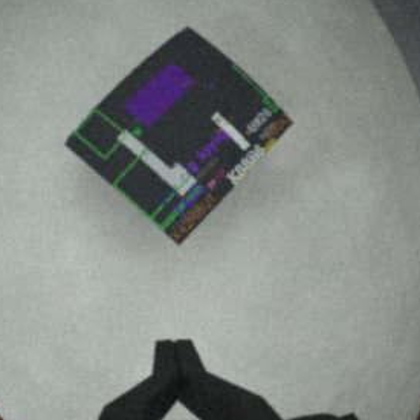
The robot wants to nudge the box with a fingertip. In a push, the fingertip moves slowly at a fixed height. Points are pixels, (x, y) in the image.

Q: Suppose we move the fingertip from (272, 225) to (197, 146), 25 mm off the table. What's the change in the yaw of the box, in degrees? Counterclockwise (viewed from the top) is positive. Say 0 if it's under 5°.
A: 0
